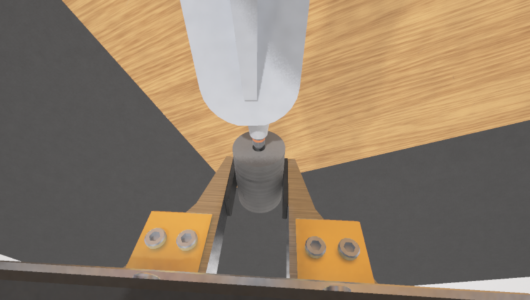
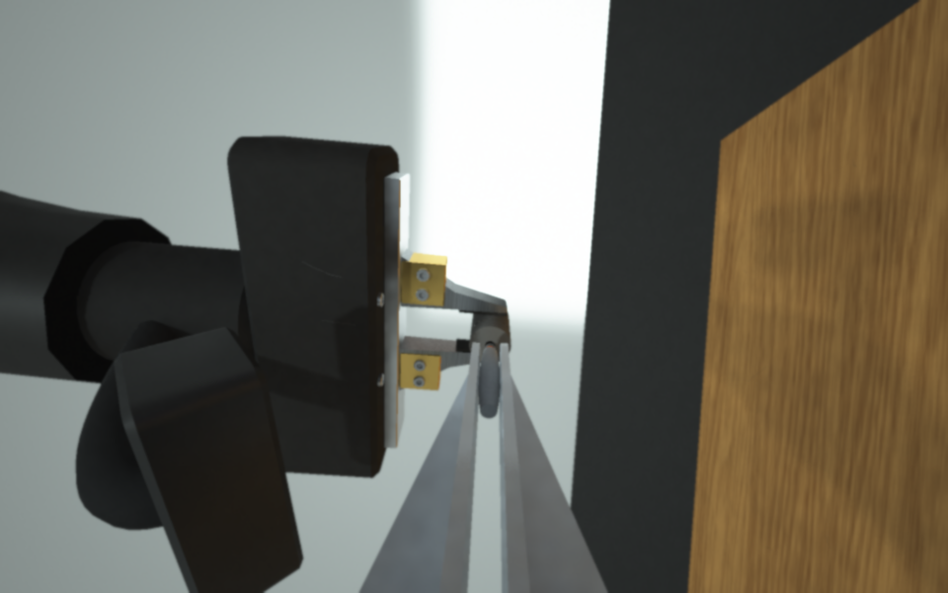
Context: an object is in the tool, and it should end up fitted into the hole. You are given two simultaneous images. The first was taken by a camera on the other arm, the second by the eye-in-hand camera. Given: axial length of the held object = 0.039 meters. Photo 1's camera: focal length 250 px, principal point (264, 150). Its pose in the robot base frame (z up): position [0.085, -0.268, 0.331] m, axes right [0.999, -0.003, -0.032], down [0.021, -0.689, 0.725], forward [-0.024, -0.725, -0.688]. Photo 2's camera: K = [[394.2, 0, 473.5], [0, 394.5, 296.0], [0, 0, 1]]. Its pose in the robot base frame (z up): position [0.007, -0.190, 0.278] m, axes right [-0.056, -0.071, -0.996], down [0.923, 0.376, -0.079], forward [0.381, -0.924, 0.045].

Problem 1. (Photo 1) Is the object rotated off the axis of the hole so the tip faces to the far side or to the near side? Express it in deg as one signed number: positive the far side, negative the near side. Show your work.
Tip at (258, 146)
10 mm back along its center line: (258, 121)
If it were straight, that would be at (258, 121)
The difference has a component of 0.0 px to the near side
At about 2.25 px/mm, that's 0.0 / 2.25 = 0.0 mm
Its rear end leans asin(0.0 / 10) = 0° that way
=> 0
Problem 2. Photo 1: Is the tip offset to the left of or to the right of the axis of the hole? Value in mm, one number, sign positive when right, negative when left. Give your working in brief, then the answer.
Tip at (258, 146), hole at (258, 147)
Gap along the axis ≈ 0.2 mm
Pushed straight in, it lands at (258, 147)
Its miss has a component of 0.0 px left
Scale that way ≈ 3.25 px/mm
Offset = 0.0 / 3.25 = 0.0 mm
=> 0.0
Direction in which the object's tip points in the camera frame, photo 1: [0.00, 0.71, 0.71]
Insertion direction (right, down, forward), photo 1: [0.00, 0.71, 0.71]
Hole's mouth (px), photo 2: (490, 345)
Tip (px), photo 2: (490, 345)
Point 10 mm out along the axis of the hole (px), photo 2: (489, 359)
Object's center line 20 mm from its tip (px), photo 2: (489, 375)
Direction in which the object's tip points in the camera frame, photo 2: [0.05, -0.38, 0.92]
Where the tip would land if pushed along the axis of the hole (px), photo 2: (490, 345)
